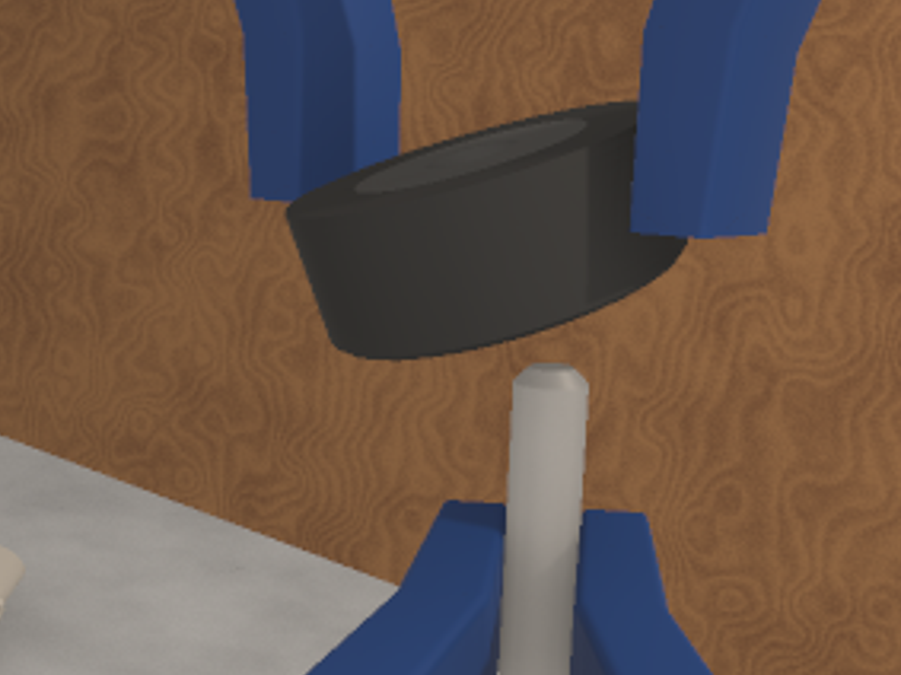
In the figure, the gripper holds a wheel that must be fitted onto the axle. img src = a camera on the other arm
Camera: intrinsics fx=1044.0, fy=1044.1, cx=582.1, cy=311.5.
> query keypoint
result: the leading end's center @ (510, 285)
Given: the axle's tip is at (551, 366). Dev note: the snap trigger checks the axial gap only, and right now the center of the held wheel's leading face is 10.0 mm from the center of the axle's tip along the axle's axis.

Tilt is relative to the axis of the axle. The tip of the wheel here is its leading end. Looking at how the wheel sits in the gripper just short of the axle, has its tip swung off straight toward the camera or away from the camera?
Its tip has swung 9.6° away from the camera.
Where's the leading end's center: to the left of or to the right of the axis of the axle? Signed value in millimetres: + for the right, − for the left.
-5.9
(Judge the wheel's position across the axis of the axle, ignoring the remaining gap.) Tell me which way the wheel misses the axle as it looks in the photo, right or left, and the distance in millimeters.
Left, 5.9 millimeters
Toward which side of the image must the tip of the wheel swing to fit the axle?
Left
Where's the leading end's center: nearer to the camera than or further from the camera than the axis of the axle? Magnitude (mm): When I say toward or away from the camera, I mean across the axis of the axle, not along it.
Further, 1.9 mm
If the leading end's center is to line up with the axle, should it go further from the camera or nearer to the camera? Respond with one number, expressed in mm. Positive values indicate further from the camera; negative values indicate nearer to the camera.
-1.9
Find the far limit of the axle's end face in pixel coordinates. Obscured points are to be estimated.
(551, 362)
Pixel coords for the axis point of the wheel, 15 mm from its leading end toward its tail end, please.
(476, 173)
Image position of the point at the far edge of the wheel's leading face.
(507, 244)
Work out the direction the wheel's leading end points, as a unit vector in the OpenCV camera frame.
[0.26, 0.92, 0.30]
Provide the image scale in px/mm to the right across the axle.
7.8
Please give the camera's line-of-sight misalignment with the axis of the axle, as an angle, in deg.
79.2°
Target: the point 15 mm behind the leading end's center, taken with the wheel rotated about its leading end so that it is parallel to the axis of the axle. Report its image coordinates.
(516, 167)
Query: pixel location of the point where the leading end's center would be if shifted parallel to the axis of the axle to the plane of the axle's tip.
(506, 361)
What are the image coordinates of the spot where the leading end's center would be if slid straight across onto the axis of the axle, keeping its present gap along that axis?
(556, 289)
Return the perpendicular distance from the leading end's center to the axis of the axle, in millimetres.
6.2 mm
